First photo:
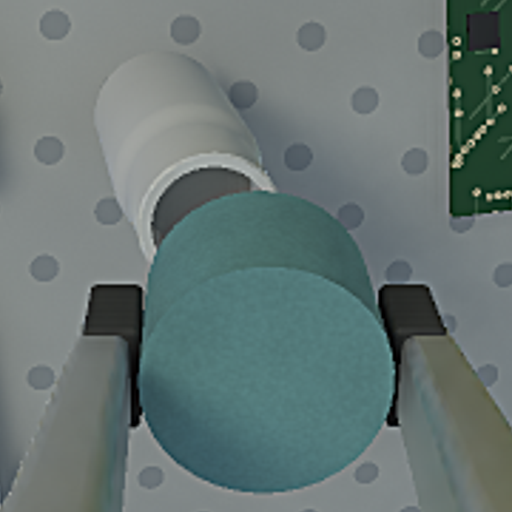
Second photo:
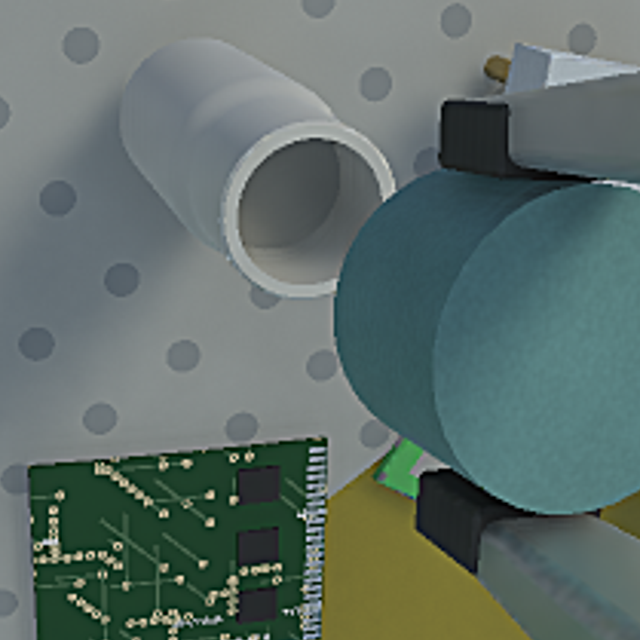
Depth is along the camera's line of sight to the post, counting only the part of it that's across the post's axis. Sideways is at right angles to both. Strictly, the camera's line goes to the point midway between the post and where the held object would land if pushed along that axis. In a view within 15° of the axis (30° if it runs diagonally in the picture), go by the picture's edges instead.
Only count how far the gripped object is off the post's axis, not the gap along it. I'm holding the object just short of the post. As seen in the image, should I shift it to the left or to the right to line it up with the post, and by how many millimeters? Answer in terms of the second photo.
To the left, 4.9 mm
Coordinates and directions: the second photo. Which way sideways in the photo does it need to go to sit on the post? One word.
left
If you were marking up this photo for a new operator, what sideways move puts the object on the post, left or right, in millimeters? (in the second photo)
Left, 4.9 mm
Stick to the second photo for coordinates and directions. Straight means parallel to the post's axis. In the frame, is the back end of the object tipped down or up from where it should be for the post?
up
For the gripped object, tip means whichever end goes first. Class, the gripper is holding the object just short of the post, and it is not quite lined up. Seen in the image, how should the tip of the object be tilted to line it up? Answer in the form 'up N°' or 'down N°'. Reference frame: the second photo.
up 9°
